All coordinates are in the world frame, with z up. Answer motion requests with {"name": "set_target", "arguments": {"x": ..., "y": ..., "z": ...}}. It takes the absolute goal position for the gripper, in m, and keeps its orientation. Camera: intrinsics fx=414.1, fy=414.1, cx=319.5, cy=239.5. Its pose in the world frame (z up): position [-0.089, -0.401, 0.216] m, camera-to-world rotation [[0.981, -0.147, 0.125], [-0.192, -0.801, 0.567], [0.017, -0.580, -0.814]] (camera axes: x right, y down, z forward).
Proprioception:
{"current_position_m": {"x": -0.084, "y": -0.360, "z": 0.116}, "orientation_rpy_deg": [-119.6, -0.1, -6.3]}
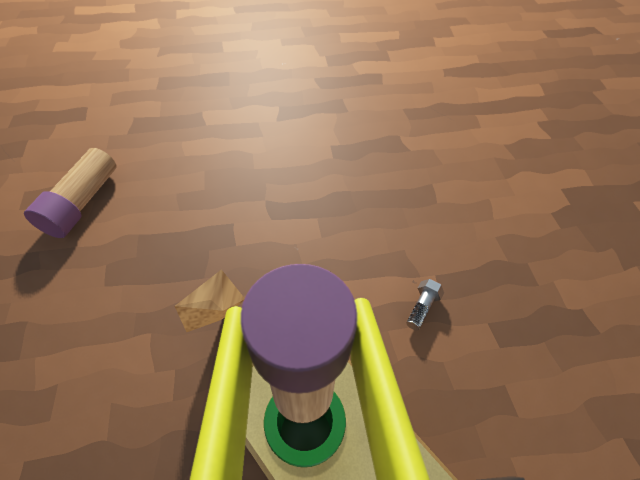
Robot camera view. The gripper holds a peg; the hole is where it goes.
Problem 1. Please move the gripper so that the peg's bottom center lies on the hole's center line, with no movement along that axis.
{"name": "set_target", "arguments": {"x": -0.084, "y": -0.363, "z": 0.116}}
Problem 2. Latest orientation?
[-119.6, -0.1, -6.3]
